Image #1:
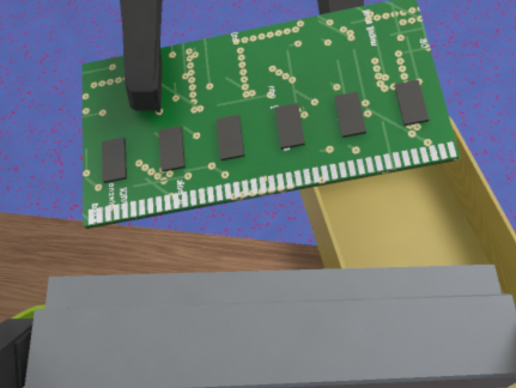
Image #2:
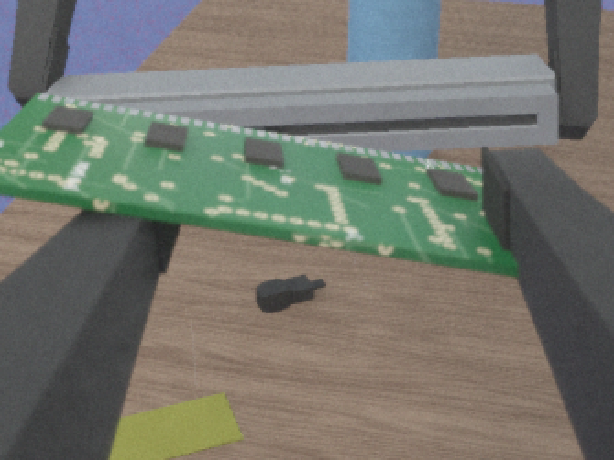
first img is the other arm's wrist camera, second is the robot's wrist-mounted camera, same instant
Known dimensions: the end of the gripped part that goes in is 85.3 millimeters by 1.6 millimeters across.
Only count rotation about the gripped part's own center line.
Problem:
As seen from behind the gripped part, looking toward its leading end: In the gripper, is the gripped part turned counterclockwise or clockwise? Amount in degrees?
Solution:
13.5 degrees clockwise

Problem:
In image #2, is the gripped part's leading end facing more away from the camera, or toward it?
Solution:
Away
